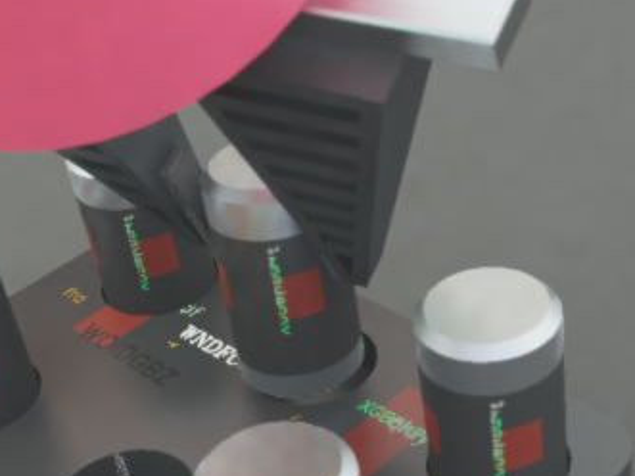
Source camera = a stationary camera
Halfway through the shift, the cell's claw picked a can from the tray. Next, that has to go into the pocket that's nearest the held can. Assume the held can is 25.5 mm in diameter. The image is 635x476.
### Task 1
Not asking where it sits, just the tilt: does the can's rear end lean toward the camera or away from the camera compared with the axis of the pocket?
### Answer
Away
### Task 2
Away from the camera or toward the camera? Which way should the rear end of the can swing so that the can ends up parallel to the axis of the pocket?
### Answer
Toward
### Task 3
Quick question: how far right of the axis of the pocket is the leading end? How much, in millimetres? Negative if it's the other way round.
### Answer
-2.0
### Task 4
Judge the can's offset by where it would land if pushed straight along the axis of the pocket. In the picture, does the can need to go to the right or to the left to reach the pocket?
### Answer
It needs to go to the right.
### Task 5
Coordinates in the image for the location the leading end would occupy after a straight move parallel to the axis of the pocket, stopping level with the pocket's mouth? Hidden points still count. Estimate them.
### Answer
[304, 371]
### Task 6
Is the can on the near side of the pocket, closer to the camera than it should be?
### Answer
Yes
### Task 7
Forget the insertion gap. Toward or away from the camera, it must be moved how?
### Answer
Away from the camera
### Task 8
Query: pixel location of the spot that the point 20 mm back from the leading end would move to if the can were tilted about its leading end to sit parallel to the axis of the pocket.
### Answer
[288, 287]
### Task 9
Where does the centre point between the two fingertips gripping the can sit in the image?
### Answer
[282, 248]
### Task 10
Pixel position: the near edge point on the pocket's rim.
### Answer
[320, 402]
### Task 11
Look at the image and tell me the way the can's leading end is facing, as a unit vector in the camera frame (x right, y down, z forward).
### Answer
[0.10, 0.79, 0.61]
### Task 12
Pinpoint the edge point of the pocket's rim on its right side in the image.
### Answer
[376, 349]
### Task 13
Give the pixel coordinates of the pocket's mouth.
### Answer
[312, 361]
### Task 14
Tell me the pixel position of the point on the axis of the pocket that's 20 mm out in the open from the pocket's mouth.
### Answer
[298, 283]
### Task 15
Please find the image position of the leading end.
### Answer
[303, 366]
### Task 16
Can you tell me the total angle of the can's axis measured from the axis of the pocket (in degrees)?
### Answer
3°
